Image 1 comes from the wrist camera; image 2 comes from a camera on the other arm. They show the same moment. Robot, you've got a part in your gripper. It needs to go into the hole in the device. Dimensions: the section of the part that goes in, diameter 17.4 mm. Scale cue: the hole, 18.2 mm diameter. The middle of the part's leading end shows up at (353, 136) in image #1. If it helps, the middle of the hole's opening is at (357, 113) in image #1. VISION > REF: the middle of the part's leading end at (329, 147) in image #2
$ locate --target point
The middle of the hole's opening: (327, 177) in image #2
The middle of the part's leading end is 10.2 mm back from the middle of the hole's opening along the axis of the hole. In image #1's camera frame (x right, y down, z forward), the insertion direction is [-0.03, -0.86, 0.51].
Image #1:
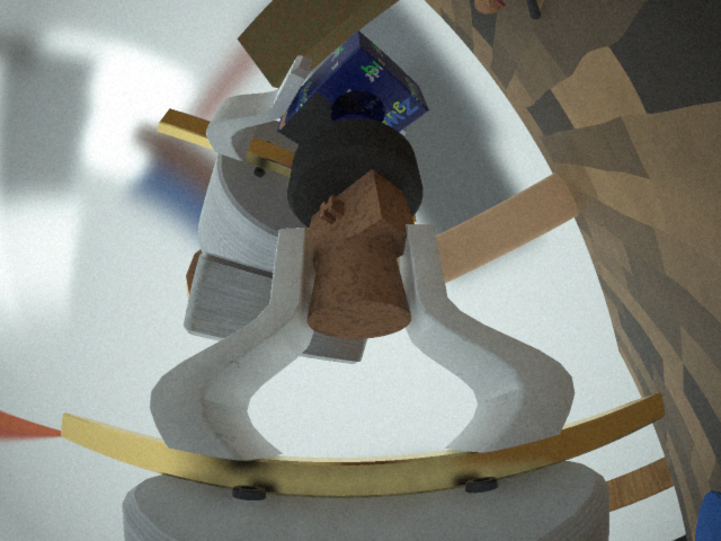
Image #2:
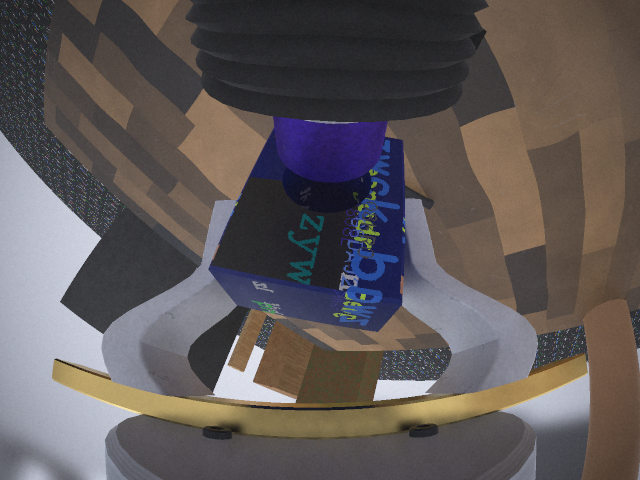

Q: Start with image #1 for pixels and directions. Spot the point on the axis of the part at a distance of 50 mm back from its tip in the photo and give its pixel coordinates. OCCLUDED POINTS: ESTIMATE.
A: (357, 276)
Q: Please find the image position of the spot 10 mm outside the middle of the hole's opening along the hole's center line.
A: (358, 129)
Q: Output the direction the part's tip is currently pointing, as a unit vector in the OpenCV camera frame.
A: [-0.03, -0.86, 0.51]
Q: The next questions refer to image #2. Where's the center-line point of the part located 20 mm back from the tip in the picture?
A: (333, 31)
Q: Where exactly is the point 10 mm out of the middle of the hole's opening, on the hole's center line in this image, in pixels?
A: (328, 138)
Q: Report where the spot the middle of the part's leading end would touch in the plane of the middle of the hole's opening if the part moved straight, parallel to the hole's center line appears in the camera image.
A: (327, 188)
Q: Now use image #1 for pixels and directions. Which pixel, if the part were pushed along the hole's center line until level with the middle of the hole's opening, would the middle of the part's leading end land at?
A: (353, 119)
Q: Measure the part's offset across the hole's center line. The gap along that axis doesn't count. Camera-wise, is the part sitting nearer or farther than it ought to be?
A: farther
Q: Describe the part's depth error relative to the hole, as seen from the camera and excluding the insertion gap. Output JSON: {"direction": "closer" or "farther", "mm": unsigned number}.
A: {"direction": "farther", "mm": 2.4}
